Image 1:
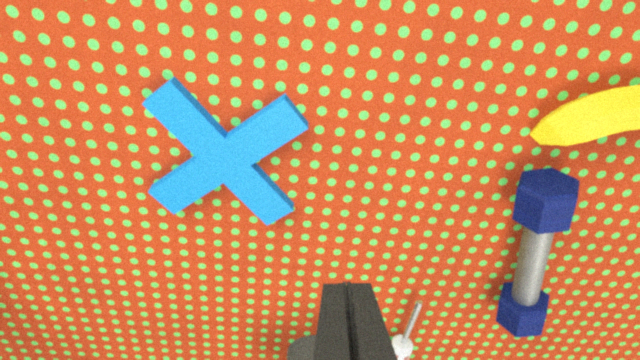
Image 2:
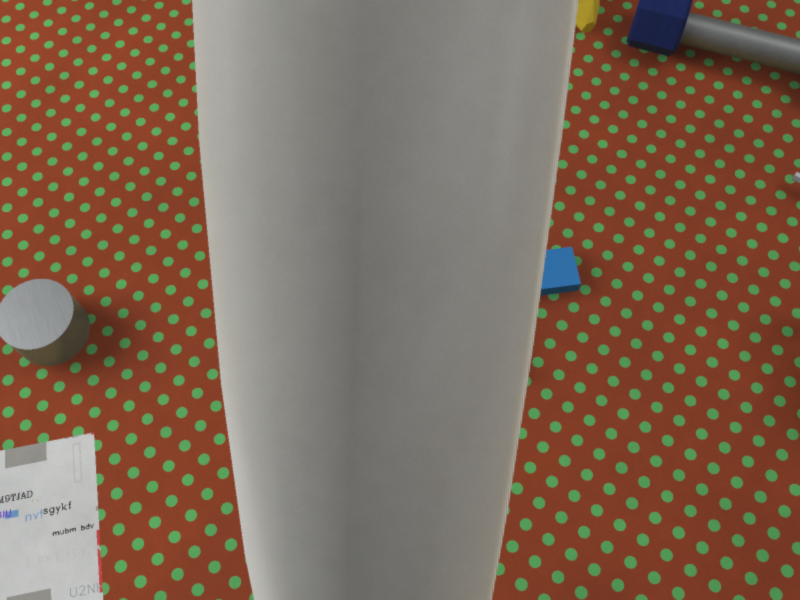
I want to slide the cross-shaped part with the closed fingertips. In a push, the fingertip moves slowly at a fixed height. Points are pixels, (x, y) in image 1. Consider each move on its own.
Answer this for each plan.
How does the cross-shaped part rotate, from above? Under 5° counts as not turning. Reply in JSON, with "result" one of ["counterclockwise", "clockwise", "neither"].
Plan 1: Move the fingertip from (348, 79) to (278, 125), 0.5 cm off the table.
{"result": "neither"}
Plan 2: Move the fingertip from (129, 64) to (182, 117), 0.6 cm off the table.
{"result": "neither"}
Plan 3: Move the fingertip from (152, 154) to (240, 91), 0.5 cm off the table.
{"result": "clockwise"}
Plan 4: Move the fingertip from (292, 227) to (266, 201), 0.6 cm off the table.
{"result": "neither"}
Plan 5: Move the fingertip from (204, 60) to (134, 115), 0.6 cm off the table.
{"result": "counterclockwise"}
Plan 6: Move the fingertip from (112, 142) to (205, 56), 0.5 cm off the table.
{"result": "clockwise"}
